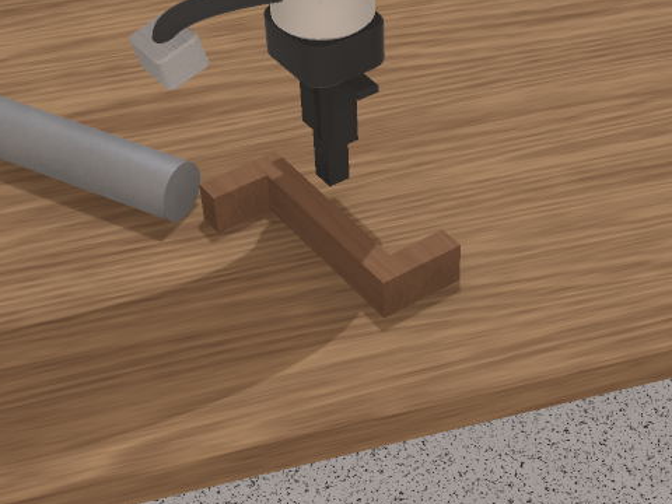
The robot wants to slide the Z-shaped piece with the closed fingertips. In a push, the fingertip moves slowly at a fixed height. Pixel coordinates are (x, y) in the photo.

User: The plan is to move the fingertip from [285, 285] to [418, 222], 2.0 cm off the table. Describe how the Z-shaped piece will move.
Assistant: It slides, and turns counterclockwise by about 40° (seen from above).
